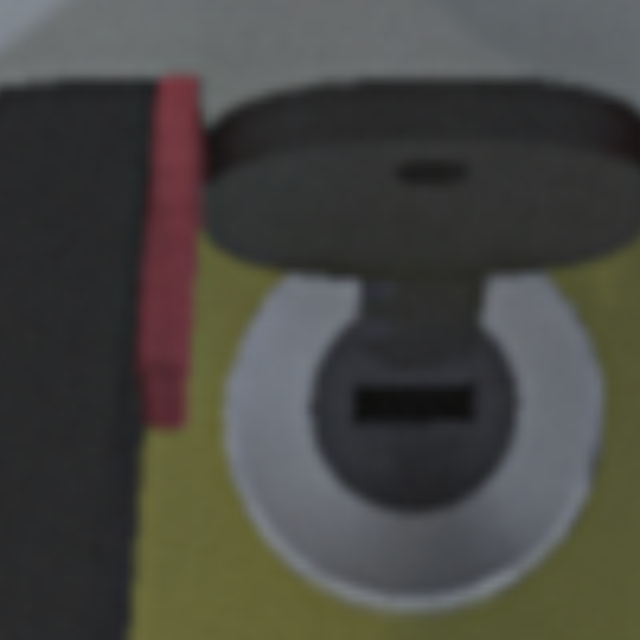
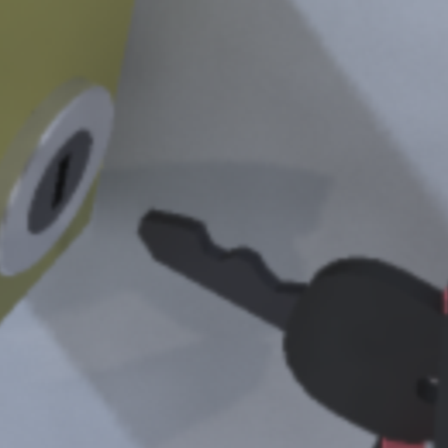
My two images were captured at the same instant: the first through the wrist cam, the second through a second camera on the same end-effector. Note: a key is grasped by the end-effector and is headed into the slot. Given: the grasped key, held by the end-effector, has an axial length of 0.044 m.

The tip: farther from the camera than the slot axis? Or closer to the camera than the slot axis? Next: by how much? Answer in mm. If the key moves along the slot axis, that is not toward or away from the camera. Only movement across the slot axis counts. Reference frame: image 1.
Closer, 0.2 mm
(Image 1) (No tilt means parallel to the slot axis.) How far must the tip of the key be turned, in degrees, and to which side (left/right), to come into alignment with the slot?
2 degrees, right
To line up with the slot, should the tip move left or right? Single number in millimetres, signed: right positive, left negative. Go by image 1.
0.0
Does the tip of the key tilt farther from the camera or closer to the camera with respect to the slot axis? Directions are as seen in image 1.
Farther
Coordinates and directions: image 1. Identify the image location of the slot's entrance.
(414, 404)
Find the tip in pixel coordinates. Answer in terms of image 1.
(411, 351)
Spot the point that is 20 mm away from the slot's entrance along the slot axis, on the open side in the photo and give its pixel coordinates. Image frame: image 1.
(408, 298)
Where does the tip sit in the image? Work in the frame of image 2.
(143, 220)
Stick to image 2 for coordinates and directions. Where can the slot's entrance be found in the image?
(60, 181)
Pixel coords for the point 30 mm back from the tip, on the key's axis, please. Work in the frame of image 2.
(367, 344)
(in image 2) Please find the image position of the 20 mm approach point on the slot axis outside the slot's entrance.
(213, 251)
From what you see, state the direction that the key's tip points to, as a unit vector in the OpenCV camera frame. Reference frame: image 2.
[-0.88, -0.46, 0.08]
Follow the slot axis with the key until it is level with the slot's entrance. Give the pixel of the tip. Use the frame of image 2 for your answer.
(59, 182)
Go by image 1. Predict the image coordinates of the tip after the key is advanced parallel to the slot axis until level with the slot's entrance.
(414, 407)
